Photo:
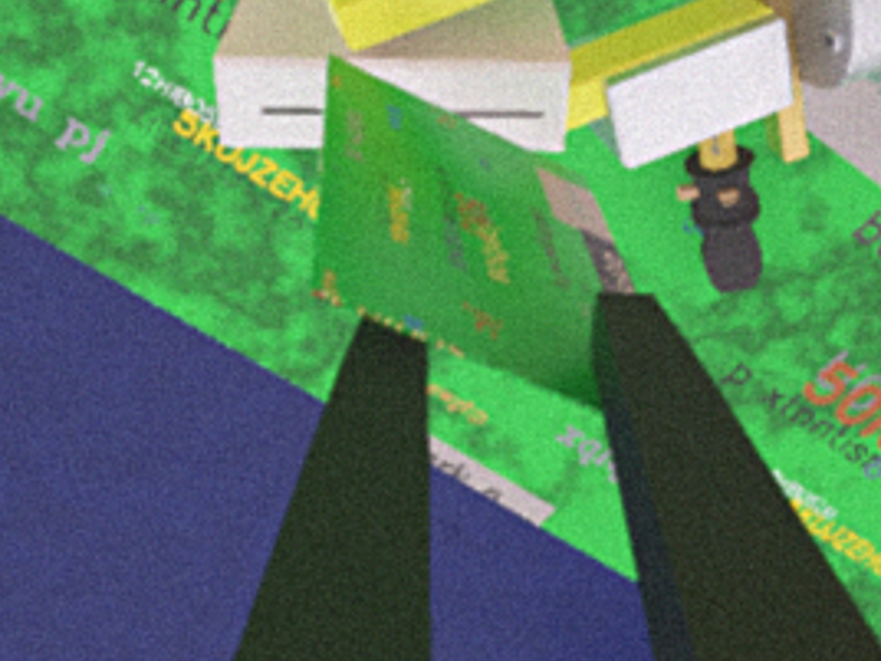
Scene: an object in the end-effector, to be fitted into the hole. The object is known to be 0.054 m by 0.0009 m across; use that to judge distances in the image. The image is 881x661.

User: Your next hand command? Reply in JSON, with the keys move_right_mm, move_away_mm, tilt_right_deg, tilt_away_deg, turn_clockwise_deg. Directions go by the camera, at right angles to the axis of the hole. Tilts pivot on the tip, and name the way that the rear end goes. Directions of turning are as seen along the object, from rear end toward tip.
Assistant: {"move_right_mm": -10.8, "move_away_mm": 2.8, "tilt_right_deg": -3, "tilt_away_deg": 3, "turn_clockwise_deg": -27}
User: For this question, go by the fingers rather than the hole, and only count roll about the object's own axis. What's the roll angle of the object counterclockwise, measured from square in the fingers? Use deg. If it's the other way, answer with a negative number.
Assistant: -26.9
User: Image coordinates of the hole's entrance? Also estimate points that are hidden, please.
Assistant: (402, 113)
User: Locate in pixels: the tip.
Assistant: (459, 118)
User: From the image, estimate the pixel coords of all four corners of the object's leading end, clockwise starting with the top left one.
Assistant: (335, 55), (578, 173), (576, 176), (333, 59)
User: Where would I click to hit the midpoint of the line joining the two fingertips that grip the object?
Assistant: (510, 319)
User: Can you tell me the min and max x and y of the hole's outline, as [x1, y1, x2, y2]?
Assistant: [264, 106, 540, 119]
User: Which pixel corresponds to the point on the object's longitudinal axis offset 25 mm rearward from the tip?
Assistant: (472, 172)
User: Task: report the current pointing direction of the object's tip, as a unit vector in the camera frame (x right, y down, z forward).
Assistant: [-0.04, -0.47, 0.88]
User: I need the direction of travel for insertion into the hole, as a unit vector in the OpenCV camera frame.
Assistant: [0.01, -0.51, 0.86]
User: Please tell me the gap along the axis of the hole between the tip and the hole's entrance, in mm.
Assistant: 9.4
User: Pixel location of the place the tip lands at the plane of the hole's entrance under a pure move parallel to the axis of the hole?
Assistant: (458, 98)
